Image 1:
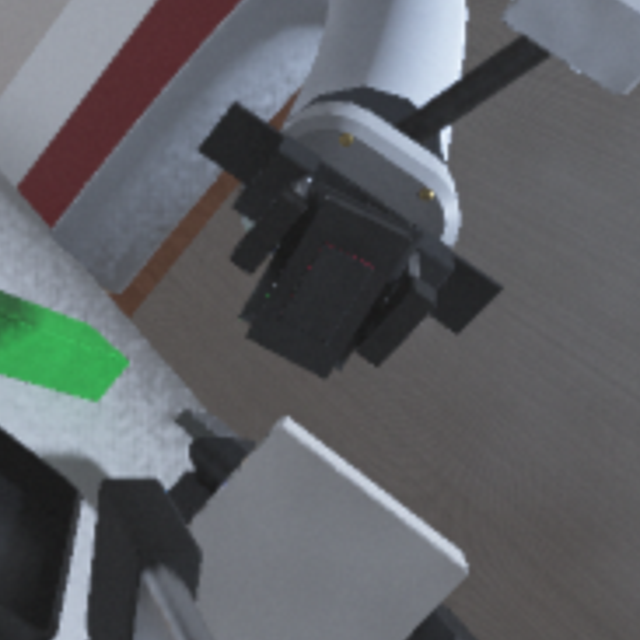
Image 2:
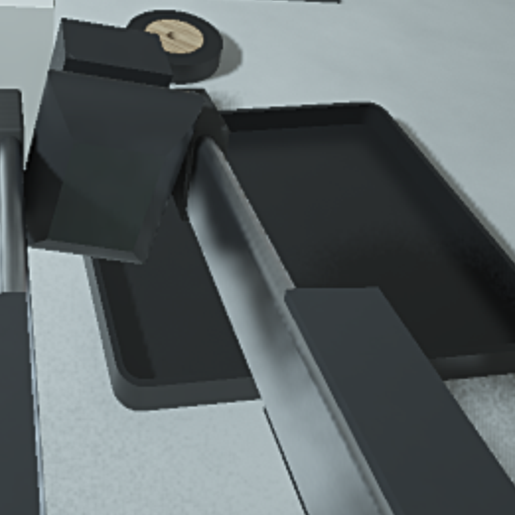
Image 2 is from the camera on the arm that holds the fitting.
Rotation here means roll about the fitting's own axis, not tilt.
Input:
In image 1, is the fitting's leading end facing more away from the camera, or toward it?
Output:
Toward
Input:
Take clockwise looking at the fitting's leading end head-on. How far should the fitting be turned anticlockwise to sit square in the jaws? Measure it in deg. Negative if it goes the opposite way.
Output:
-9.5
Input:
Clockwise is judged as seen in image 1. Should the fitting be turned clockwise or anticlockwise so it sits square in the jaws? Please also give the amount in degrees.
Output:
9.5° clockwise
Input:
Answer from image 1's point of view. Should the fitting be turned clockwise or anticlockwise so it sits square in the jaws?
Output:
Clockwise
